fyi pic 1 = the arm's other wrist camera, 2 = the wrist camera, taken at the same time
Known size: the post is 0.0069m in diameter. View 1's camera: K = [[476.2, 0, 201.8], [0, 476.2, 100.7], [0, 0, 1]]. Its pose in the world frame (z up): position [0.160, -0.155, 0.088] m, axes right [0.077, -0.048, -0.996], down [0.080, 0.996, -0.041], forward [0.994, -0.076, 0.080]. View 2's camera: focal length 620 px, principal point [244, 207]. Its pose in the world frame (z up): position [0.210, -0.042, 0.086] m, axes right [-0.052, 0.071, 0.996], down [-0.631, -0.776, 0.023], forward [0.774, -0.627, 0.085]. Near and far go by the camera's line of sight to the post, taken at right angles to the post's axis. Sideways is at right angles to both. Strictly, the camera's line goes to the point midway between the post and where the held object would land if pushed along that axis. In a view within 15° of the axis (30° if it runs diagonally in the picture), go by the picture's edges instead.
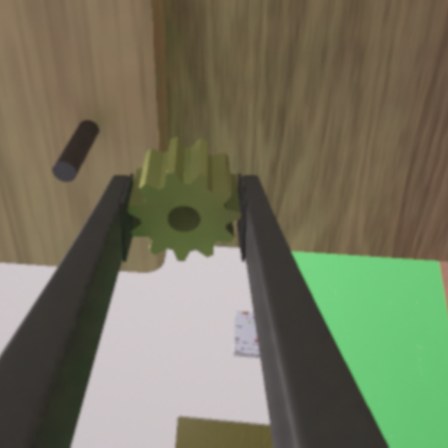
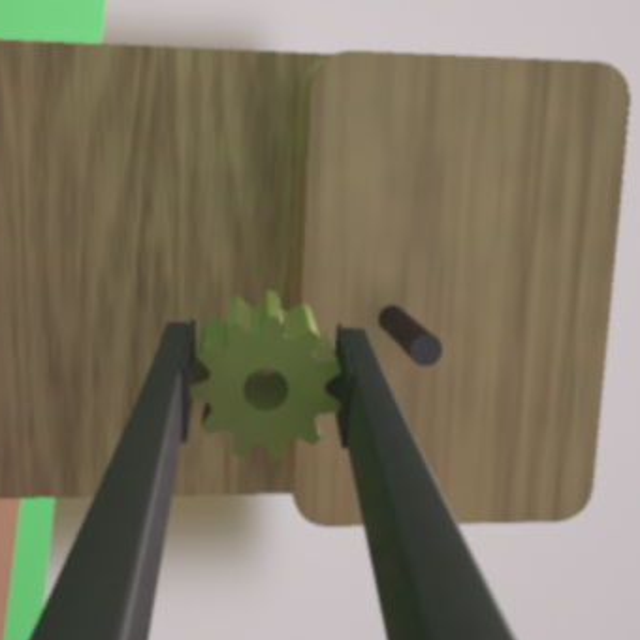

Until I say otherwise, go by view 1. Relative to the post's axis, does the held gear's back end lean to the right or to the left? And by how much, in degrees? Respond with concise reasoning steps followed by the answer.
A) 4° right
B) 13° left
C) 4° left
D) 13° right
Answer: Leading end at [185, 180]
10 mm back along its center line: [184, 203]
If it were straight, that would be at [181, 205]
The difference has a component of 2.8 px to the right
At about 3.97 px/mm, that's 2.8 / 3.97 = 0.7 mm
Its back end leans asin(0.7 / 10) = 4° that way, so its leading end points to the left
Answer: A
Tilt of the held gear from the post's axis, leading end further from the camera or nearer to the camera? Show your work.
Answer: Leading end at [185, 180]
10 mm back along its center line: [184, 203]
If it were straight, that would be at [181, 205]
The difference has a component of 2.2 px nearer to the camera
At about 3.12 px/mm, that's 2.2 / 3.12 = 0.7 mm
Its back end leans asin(0.7 / 10) = 4° that way, so its leading end points further from the camera
Answer: Further
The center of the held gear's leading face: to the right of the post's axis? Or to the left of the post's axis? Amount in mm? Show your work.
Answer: Leading end at [185, 180], post at [64, 172]
Gap along the axis ≈ 1.5 mm
Pushed straight on, it lands at [186, 176]
Its miss has a component of 115.9 px to the right
Scale that way ≈ 3.66 px/mm
Offset = 115.9 / 3.66 = 31.7 mm
Answer: Right, 31.7 mm
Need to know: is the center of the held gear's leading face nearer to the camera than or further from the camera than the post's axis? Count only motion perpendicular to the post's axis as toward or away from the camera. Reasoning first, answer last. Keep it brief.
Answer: View 1: leading end at [185, 180], post at [64, 172]
View 2: leading end at [264, 355], post at [426, 350]
Let g be the gap along the axis, d the offset away from view 1's camera, and s the offset to the right in view 1
s ≈ 31.6 mm
In view 1 it looks -12.5 mm out along the axis: 0.67 g + 0.73 d - 0.13 s = -12.5
In view 2 it looks 22.7 mm across the axis (down is positive): -0.94 d + 0.33 s = 22.7
Solving: g = 1.7 mm, d = -13.1 mm
Answer: Nearer
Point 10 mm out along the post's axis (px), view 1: [51, 195]
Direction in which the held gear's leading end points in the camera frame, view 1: [0.00, -0.44, 0.90]
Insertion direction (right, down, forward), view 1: [0.09, -0.47, 0.88]
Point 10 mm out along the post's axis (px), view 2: [445, 367]
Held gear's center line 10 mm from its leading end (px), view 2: [265, 376]
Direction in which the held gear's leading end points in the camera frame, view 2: [0.01, -0.15, 0.99]
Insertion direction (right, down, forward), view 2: [-0.08, -0.11, 0.99]
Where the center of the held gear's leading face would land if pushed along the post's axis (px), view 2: [263, 353]
